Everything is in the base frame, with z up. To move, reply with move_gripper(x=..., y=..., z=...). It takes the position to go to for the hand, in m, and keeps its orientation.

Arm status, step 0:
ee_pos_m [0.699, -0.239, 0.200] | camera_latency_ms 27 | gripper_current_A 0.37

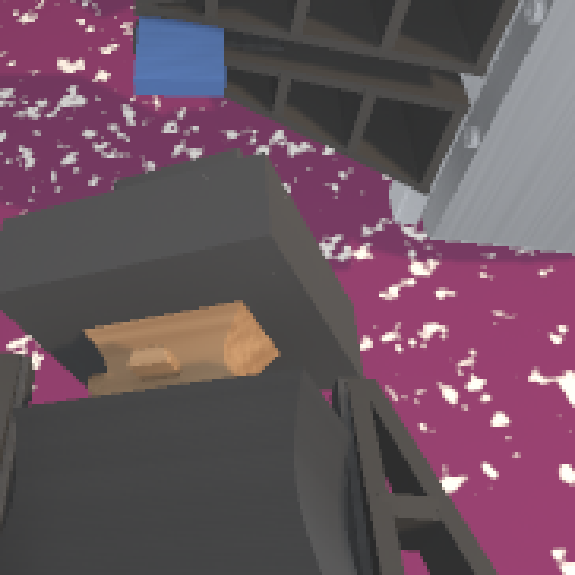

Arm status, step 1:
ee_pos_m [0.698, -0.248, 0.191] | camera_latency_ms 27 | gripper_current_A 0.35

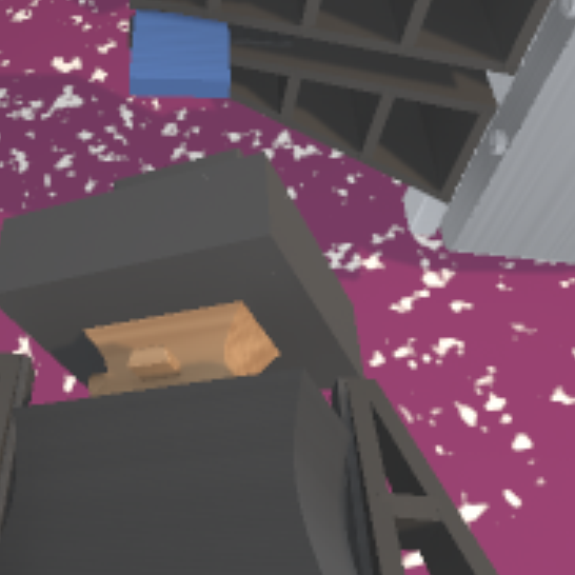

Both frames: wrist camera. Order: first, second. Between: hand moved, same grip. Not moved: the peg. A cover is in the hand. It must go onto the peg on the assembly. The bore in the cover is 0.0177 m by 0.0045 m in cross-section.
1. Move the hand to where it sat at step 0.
move_gripper(x=0.699, y=-0.239, z=0.200)

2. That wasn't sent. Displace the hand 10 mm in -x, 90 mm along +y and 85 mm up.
move_gripper(x=0.688, y=-0.158, z=0.276)
